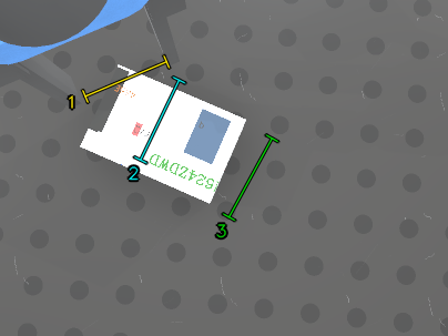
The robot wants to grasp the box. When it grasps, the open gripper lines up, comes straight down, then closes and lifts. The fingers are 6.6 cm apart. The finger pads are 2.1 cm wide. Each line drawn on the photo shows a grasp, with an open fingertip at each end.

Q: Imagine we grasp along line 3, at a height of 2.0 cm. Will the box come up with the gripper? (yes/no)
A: no
